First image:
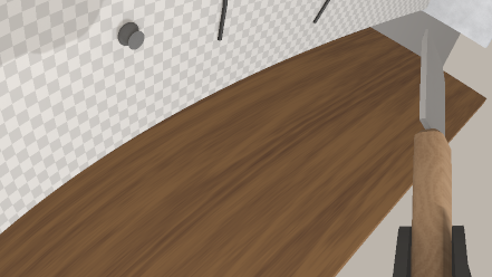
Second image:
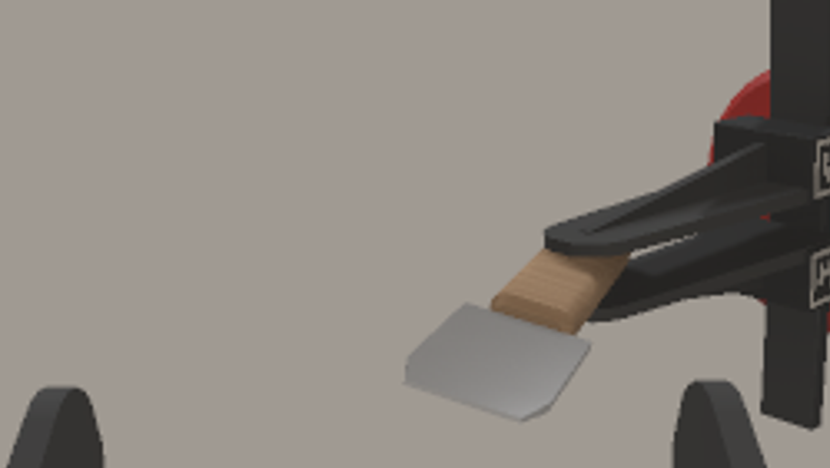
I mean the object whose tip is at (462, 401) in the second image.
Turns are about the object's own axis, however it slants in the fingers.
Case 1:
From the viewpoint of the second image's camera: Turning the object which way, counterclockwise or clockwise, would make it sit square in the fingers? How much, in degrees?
14° counterclockwise
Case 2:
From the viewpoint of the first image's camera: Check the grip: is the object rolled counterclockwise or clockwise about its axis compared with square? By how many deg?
14° counterclockwise
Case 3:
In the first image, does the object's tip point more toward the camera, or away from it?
away
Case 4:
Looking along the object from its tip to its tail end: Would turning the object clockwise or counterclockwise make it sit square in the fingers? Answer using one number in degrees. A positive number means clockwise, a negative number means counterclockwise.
-14
